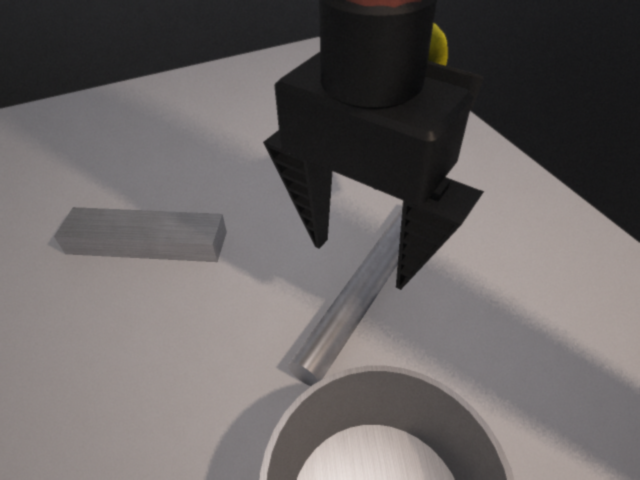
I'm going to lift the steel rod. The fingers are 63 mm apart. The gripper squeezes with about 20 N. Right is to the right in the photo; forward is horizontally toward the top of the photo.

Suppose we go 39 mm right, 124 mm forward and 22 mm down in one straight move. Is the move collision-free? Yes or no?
Yes
